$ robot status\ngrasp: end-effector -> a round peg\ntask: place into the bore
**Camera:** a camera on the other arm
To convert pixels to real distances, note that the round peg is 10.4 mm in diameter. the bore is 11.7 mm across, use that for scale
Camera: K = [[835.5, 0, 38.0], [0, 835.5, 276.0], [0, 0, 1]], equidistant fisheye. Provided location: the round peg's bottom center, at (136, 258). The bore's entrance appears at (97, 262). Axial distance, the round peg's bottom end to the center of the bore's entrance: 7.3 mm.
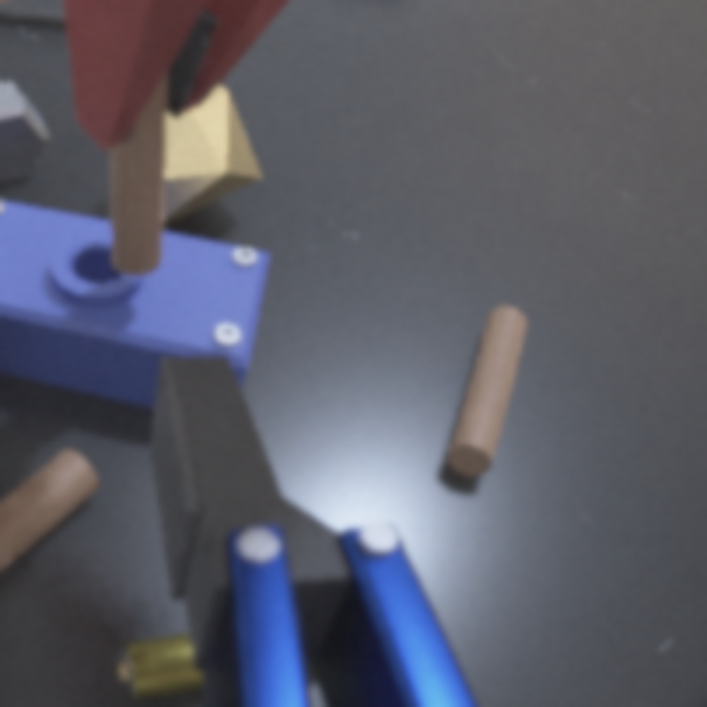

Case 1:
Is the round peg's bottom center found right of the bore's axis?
Yes
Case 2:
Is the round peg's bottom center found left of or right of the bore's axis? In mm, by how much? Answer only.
Right, 8.2 mm
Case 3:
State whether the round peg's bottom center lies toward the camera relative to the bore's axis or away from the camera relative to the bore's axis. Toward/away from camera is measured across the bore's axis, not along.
Toward
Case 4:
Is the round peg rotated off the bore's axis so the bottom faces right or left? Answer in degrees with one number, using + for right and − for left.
2
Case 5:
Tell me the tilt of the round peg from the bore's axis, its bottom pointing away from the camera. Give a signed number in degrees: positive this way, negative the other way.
0
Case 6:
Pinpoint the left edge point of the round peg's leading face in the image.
(111, 258)
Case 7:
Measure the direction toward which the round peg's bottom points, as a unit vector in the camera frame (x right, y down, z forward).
[0.07, 0.71, 0.70]
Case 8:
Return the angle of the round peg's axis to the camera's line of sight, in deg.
46 deg
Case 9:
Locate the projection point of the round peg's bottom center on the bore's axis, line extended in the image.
(98, 237)
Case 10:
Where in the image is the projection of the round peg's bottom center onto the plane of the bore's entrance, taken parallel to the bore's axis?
(135, 284)
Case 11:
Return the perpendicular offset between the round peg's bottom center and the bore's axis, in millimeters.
10.2 mm
